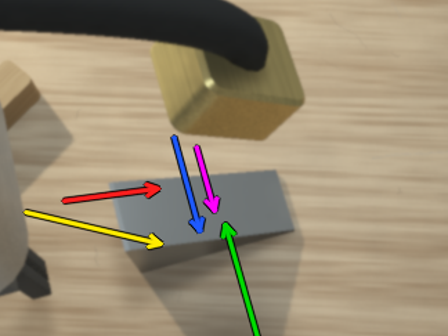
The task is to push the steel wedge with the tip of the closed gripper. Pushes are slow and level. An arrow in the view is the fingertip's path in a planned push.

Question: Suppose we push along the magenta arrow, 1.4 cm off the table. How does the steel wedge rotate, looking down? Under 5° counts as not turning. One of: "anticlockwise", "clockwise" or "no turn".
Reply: clockwise
